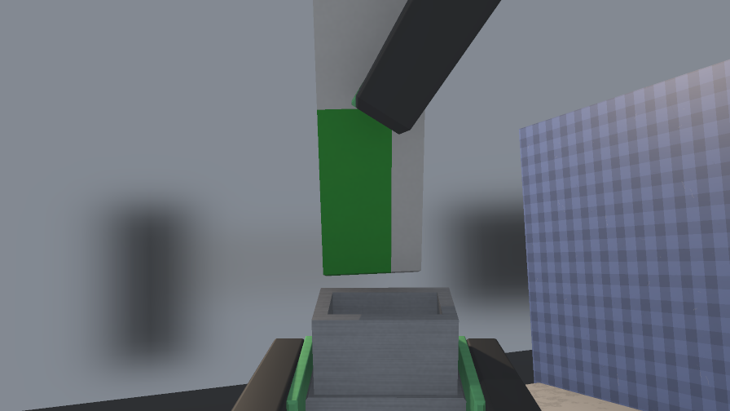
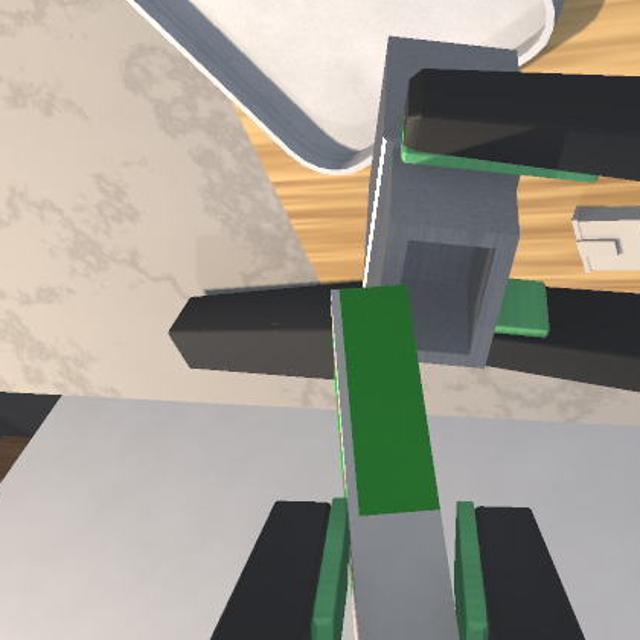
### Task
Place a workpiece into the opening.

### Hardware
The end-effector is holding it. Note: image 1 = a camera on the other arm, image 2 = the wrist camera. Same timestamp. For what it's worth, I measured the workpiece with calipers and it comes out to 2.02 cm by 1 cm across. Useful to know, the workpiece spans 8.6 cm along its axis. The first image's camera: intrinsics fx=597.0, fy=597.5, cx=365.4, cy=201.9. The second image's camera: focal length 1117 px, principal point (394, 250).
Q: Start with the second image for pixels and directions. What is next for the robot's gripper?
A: Swing the workpiece's tail end 7° left, pivoting on its tip. Roll it 6° clockwise, as seen from its tail end. Shift the workpiece 10 mm right and 2 mm toward the camera. Then guide it straight in.
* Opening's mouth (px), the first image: (384, 302)
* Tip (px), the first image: (370, 264)
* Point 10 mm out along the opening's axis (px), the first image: (384, 254)
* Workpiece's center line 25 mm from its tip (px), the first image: (369, 150)
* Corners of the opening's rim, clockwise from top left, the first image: (332, 292), (437, 292), (442, 314), (327, 314)
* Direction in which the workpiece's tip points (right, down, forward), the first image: [0.01, 0.94, 0.33]
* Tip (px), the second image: (369, 334)
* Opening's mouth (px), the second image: (440, 300)
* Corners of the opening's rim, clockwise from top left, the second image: (408, 239), (495, 248), (469, 355), (389, 347)
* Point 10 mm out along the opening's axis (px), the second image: (440, 355)
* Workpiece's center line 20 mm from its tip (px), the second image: (382, 456)
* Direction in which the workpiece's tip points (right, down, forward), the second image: [-0.10, -0.70, 0.70]
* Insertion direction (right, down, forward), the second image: [0.02, -0.70, 0.71]
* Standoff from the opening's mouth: 5 mm
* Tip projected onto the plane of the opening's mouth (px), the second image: (370, 308)
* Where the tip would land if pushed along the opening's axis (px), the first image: (370, 286)
